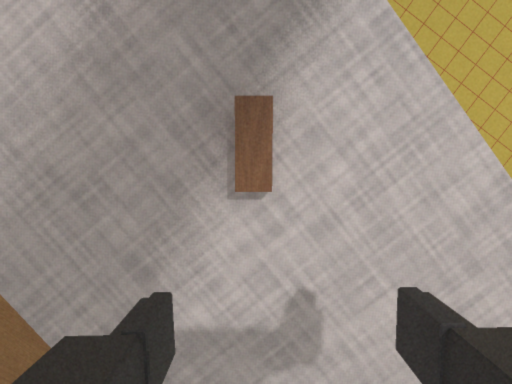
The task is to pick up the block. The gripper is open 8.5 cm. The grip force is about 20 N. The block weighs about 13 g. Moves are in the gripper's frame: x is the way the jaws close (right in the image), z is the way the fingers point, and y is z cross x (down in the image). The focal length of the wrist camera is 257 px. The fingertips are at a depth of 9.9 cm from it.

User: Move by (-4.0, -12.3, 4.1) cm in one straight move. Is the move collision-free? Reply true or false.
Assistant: true
